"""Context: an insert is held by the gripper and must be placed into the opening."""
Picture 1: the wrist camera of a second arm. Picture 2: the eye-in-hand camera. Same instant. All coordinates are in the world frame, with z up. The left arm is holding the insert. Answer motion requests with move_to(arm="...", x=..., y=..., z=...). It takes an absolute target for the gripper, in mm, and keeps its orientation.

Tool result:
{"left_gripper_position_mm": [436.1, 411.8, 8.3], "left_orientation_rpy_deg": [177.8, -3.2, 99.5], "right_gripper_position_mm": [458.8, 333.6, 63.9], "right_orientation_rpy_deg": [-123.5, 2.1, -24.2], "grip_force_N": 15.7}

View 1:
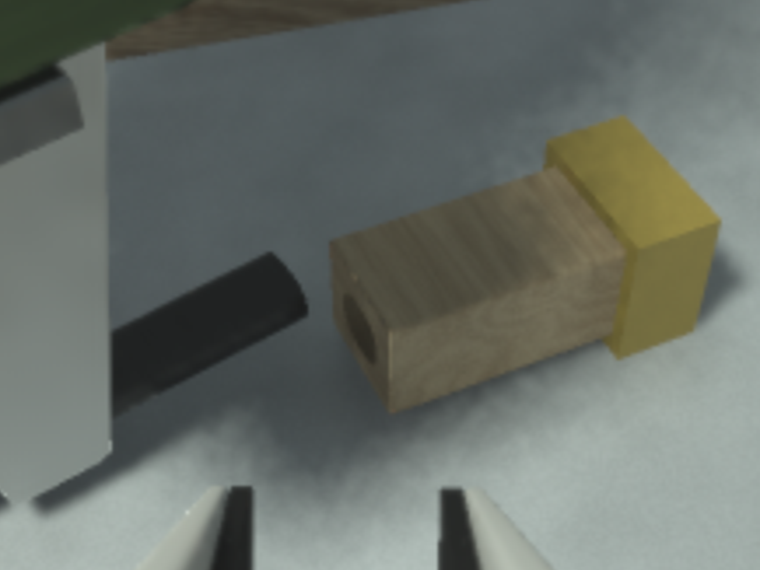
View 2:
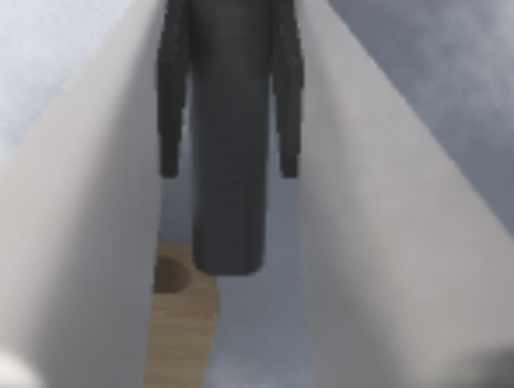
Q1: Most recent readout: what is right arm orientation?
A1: [-123.5, 2.1, -24.2]
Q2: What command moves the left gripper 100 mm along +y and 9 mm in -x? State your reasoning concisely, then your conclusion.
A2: Now at [436.1, 411.8, 8.3]
Move by [-9.0, 100.0, 0.0]
x: 436.1 - 9.0 = 427.1
y: 411.8 + 100.0 = 511.8
z: 8.3 + 0.0 = 8.3
So: move_to(arm="left", x=427.1, y=511.8, z=8.3)
